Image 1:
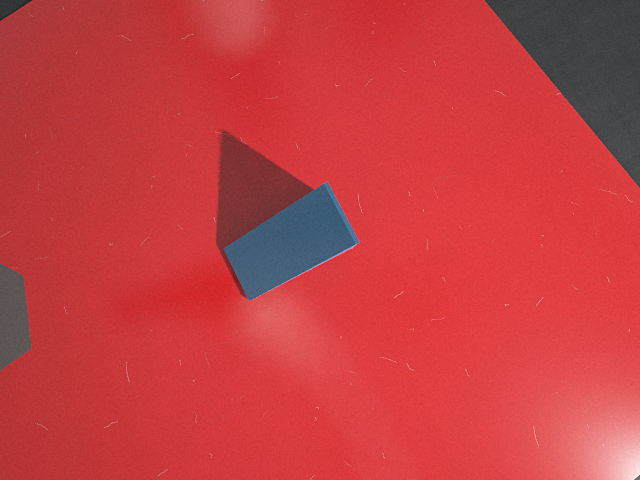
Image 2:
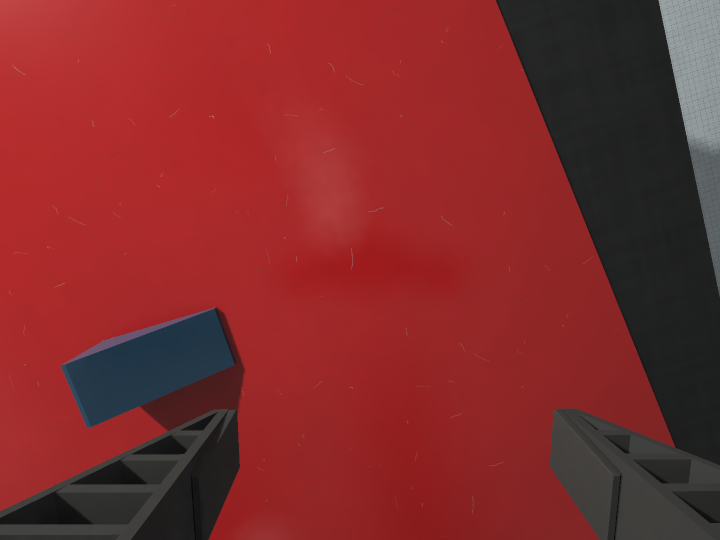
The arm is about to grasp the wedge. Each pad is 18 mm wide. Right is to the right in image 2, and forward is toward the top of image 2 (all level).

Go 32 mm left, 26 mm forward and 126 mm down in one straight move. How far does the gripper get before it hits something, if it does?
About 115 mm
